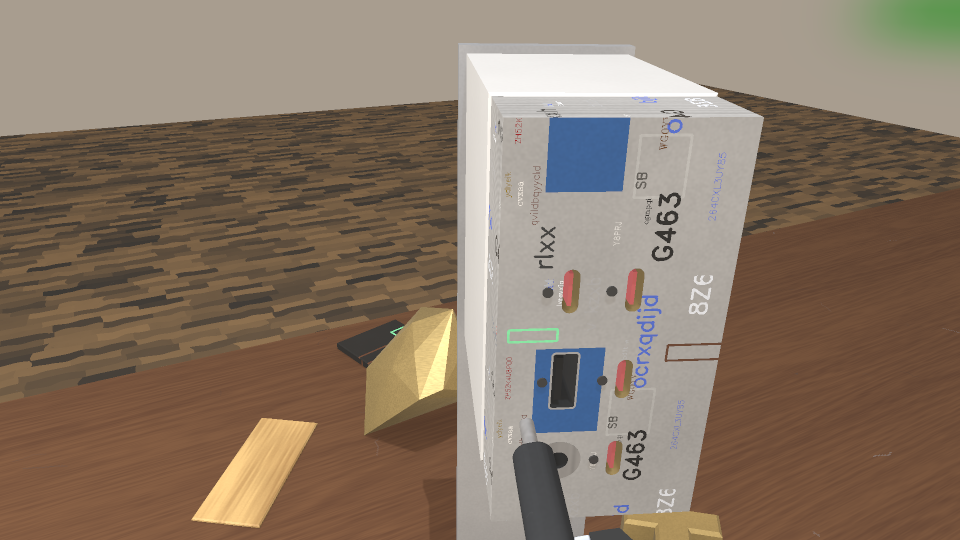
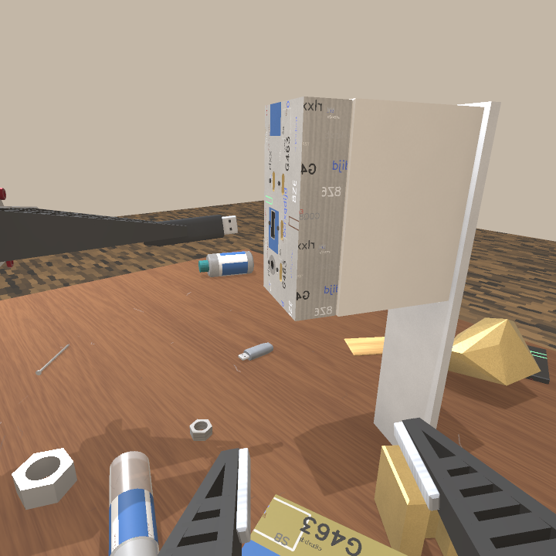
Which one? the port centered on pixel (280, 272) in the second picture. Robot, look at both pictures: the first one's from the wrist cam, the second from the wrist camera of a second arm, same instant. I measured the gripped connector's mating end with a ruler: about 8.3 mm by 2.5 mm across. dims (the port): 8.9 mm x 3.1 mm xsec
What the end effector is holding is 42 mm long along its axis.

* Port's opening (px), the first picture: [613, 458]
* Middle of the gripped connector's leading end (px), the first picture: [528, 435]
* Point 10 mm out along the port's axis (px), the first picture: [627, 492]
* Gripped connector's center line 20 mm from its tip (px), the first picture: [547, 529]
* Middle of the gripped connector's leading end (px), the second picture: [236, 224]
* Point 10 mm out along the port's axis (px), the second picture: [259, 274]
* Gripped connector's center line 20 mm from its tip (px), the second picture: [193, 229]
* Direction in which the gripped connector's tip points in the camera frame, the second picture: [0.94, -0.17, 0.30]
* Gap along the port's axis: 14.8 mm
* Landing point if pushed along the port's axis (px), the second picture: [266, 222]
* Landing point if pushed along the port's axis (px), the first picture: [516, 386]
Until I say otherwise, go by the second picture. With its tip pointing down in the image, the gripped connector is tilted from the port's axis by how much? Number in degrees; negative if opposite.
-4
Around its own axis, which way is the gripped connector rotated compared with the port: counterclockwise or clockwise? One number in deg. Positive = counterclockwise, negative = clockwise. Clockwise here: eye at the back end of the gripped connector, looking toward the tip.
+9
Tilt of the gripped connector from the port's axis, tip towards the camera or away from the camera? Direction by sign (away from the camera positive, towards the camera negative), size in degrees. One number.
-1
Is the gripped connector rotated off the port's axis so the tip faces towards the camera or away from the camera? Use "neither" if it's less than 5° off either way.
neither
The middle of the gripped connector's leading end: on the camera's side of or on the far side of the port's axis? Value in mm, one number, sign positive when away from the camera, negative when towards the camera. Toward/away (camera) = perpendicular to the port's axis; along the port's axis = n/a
+15.3
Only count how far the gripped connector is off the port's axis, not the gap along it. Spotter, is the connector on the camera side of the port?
No
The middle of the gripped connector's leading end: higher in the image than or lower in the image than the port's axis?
Higher
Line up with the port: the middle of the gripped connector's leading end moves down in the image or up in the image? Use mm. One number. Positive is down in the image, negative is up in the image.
+23.6
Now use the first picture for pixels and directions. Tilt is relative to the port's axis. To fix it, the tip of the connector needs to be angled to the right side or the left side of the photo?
It needs to be angled to the left side.
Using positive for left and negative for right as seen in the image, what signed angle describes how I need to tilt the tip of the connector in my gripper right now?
2°
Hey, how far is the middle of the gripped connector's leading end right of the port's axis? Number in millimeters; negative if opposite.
-14.1
